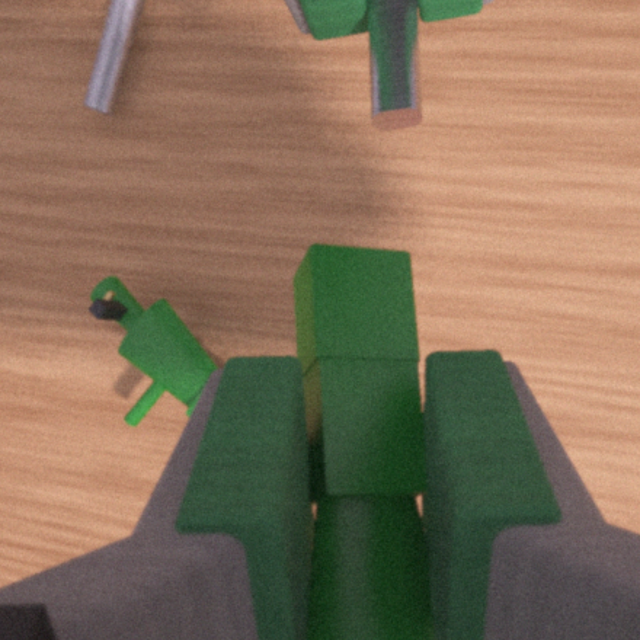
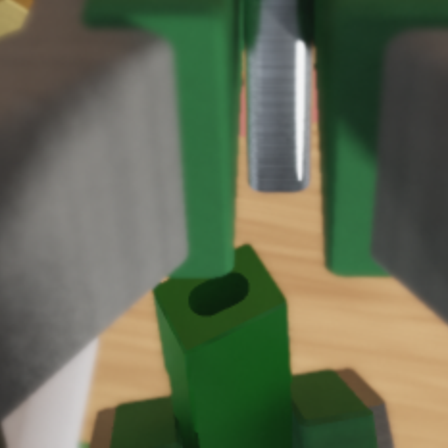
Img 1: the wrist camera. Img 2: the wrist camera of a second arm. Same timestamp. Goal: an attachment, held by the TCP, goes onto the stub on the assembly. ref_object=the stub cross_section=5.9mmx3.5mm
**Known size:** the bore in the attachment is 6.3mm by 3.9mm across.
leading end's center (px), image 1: [350, 264]
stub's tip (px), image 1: [397, 119]
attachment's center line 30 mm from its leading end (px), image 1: [369, 537]
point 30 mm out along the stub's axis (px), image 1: [407, 374]
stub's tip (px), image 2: [278, 178]
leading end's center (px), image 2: [218, 293]
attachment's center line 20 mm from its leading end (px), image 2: [232, 416]
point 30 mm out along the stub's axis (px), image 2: [278, 386]
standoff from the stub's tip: 16.5 mm
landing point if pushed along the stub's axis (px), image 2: [213, 171]
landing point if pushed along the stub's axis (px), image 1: [347, 131]

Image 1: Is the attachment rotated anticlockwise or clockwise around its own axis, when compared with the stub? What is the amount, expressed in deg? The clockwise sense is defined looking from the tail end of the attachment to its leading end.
clockwise, 28.6°

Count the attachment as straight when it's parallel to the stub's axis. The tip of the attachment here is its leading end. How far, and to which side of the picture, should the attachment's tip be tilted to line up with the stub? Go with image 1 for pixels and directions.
2.5° to the right

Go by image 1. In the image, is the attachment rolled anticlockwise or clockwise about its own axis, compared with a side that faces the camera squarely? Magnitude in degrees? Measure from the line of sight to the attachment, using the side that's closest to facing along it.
clockwise, 18.8°

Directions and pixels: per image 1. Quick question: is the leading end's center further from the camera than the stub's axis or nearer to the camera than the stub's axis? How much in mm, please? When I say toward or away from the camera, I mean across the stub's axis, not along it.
further, 1.7 mm

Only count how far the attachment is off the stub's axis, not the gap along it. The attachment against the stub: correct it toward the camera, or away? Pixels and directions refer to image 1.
toward the camera

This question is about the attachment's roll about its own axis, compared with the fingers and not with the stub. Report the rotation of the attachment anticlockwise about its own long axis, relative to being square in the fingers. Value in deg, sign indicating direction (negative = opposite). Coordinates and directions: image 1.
-18.4

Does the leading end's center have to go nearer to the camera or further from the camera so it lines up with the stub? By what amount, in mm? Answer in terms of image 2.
nearer, 1.1 mm

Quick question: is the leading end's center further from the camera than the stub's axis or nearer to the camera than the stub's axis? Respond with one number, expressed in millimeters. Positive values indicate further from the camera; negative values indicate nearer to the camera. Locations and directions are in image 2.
1.1
